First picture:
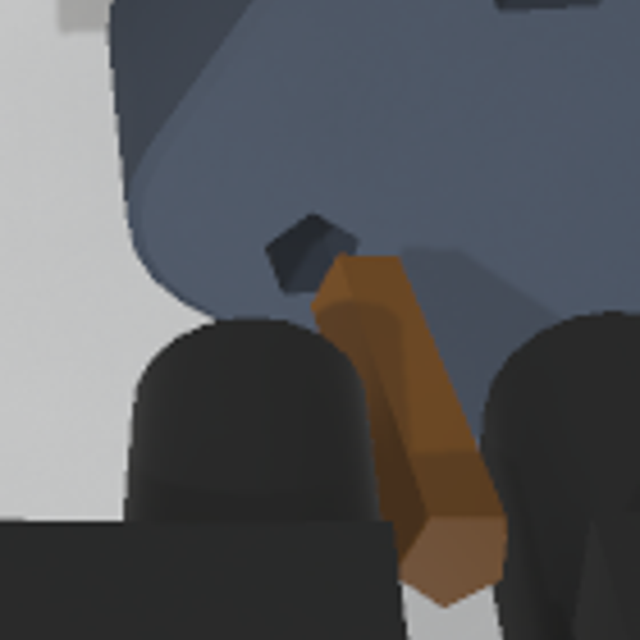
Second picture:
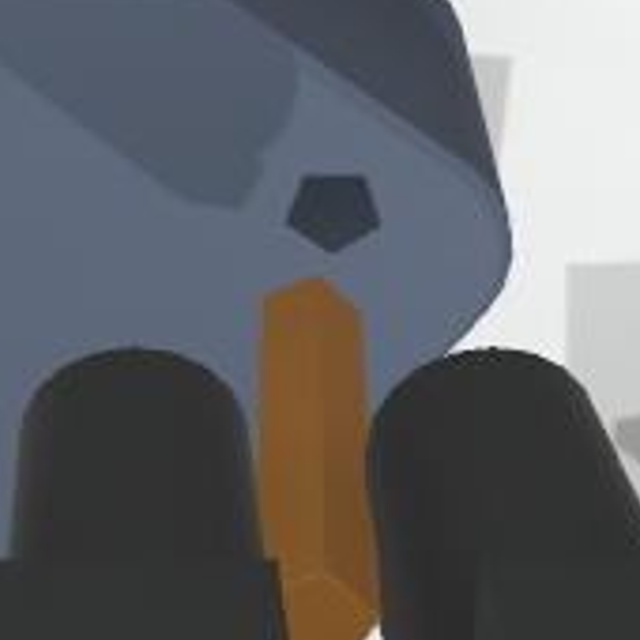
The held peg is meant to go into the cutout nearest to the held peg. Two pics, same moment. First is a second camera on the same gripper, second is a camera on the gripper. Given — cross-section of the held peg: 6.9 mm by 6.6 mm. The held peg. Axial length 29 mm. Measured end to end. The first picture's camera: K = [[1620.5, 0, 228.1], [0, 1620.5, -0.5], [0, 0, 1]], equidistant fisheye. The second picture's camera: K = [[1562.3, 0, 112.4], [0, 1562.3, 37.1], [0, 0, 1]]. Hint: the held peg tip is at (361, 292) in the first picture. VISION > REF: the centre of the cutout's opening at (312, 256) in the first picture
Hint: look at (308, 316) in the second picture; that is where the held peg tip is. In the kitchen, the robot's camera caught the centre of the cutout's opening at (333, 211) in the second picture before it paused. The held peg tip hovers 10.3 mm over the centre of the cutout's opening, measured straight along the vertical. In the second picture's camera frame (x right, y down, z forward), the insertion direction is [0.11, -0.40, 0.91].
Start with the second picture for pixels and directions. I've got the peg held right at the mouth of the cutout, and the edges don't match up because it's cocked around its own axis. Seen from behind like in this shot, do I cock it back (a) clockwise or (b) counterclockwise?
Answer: a
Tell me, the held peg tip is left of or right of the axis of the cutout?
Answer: left
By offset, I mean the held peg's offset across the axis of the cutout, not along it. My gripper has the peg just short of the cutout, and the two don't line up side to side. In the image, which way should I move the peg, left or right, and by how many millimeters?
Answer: Right, 2 mm
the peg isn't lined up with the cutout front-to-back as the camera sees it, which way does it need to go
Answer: forward, toward the camera
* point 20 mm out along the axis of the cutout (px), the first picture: (359, 404)
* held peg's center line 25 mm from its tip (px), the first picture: (440, 511)
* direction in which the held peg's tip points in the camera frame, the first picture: [-0.11, -0.34, 0.94]
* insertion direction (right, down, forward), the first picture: [-0.11, -0.34, 0.94]
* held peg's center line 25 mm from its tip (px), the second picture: (312, 566)
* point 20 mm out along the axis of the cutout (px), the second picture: (340, 367)
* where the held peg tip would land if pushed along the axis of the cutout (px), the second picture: (307, 241)
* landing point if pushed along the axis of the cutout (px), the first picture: (337, 223)
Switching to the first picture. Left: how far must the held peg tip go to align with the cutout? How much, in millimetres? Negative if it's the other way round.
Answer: 3
